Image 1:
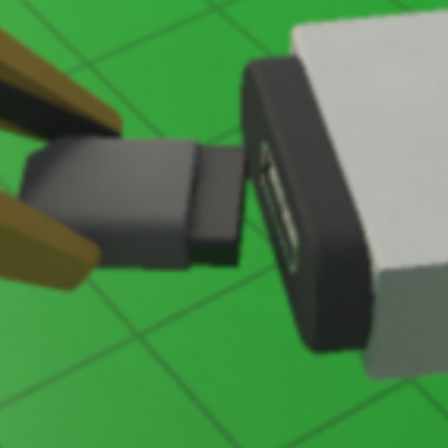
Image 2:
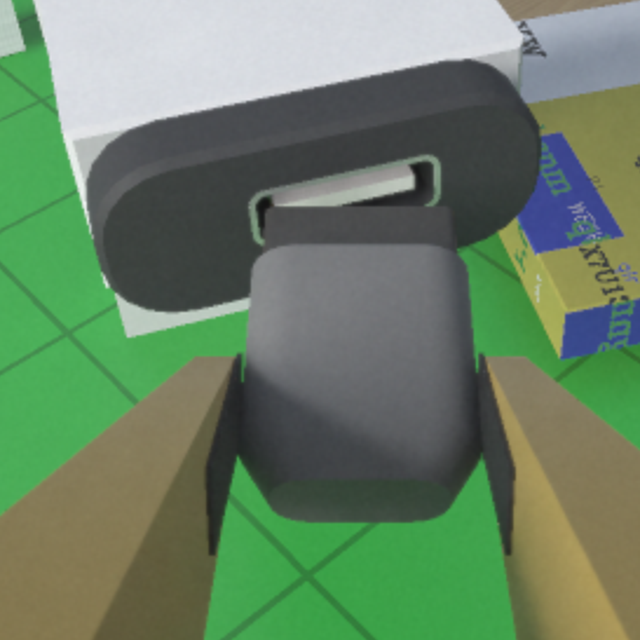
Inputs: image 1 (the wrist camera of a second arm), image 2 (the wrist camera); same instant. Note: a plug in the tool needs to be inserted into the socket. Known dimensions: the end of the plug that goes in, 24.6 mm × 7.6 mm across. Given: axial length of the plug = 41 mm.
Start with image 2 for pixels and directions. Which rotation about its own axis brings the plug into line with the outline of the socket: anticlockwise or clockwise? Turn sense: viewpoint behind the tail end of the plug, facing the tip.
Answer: Anticlockwise
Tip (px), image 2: (360, 225)
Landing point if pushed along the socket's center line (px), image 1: (278, 202)
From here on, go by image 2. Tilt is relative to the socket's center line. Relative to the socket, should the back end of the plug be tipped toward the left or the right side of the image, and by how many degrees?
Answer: Toward the right side, 18 degrees
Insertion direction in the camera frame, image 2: [-0.28, -0.66, 0.70]
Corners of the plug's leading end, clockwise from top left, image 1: (246, 142), (249, 171), (239, 271), (236, 242)
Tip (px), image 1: (243, 205)
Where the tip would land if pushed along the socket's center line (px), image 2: (346, 195)
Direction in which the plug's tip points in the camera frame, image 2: [0.00, -0.77, 0.64]
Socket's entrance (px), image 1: (278, 206)
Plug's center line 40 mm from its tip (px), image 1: (27, 200)
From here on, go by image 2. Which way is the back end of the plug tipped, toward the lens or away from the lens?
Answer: Away from the lens
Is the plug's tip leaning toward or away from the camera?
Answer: It's leaning toward the camera.
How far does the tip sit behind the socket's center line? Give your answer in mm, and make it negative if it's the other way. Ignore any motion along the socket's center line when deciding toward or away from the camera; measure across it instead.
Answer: -1.0
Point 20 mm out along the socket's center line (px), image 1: (169, 217)
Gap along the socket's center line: 6.5 mm
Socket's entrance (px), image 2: (347, 200)
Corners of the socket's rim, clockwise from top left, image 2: (254, 198), (434, 158), (434, 203), (260, 243)
